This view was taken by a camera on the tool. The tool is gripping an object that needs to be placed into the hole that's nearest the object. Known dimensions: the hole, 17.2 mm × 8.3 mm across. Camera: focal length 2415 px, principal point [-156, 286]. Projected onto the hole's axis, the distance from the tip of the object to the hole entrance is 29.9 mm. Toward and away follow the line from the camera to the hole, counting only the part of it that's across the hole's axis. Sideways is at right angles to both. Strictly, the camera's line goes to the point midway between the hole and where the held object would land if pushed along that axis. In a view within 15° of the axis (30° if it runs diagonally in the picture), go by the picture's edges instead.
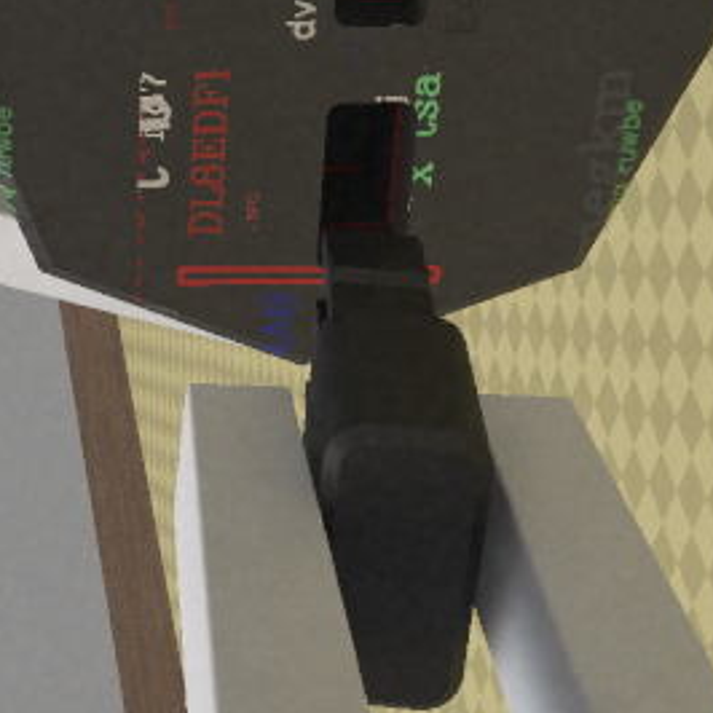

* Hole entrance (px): [366, 188]
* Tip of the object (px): [361, 318]
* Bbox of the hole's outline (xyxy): [315, 102, 419, 271]
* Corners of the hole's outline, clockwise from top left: [327, 103], [419, 102], [404, 270], [315, 271]
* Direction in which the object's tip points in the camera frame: [0.15, -0.38, 0.92]
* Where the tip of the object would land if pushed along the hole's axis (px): [312, 164]

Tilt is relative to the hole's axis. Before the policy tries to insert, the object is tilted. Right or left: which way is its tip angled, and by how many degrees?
Right, 4 degrees

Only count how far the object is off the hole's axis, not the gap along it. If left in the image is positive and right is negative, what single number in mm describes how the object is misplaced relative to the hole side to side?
+4 mm

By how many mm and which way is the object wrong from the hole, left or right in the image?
4 mm left

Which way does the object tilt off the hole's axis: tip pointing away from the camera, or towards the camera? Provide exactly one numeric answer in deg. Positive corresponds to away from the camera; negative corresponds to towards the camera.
7

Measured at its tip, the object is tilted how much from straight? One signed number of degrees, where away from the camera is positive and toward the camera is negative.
+7°

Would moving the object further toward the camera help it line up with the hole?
No

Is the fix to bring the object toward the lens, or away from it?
Away from the lens, 4 mm.
